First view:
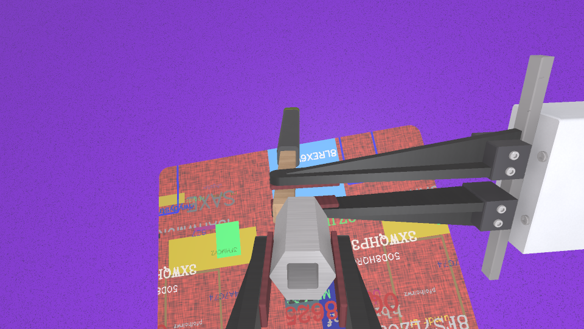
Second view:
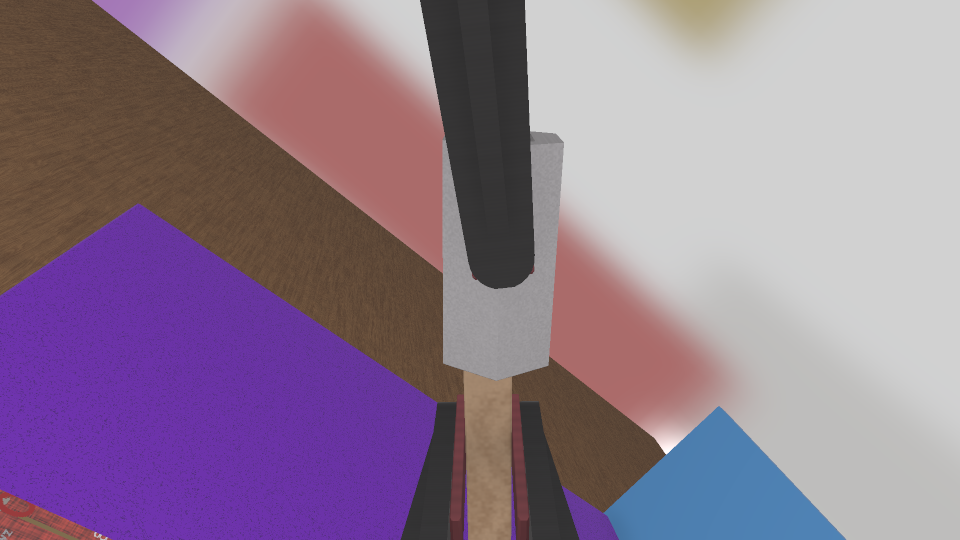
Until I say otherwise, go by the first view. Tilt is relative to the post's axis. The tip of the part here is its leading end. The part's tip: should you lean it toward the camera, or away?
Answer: toward
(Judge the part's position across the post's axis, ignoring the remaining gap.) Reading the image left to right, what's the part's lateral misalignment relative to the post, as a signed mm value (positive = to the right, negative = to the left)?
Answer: +8 mm
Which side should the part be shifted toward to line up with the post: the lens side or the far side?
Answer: the far side
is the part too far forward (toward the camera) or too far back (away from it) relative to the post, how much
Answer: too far forward, 2 mm
